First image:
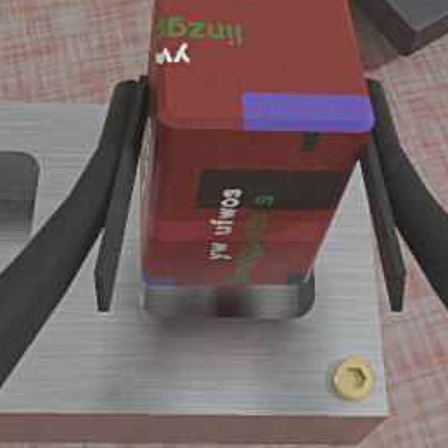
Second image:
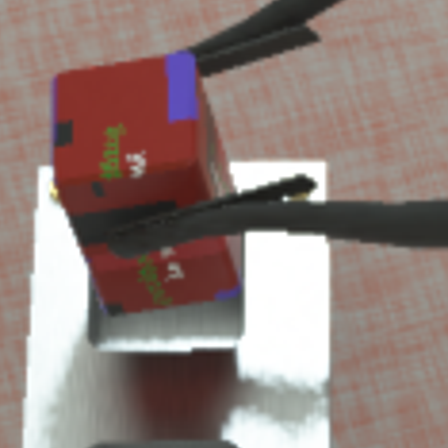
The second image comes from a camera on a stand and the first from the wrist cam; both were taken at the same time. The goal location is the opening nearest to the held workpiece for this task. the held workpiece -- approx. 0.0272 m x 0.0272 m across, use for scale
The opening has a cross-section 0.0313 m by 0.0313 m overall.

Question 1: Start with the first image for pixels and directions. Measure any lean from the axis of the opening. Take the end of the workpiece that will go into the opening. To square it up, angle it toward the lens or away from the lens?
Away from the lens

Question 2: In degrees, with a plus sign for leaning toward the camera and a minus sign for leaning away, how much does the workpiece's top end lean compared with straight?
-9°

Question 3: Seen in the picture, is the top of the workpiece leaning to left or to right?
right

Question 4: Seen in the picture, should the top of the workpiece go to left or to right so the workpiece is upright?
left

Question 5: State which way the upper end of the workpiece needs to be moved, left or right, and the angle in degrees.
Left, 4 degrees

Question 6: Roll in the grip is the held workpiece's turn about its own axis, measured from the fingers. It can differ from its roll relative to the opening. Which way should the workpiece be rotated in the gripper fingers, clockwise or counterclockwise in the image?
Clockwise

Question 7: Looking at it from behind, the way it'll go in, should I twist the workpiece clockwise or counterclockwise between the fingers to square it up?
clockwise

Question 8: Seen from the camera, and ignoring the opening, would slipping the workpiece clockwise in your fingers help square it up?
Yes

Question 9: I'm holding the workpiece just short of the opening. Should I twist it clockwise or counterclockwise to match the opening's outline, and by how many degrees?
Clockwise, 3 degrees.

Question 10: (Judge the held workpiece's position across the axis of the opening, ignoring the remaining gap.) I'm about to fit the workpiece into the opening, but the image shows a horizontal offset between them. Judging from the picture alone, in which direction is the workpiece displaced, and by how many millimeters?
Left, 1.4 mm.

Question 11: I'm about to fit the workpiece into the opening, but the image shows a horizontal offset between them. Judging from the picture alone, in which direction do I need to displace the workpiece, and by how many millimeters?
Right, 1.4 mm.

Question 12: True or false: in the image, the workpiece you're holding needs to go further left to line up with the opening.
False

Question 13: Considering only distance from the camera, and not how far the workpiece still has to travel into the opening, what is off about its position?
It is too close to the camera
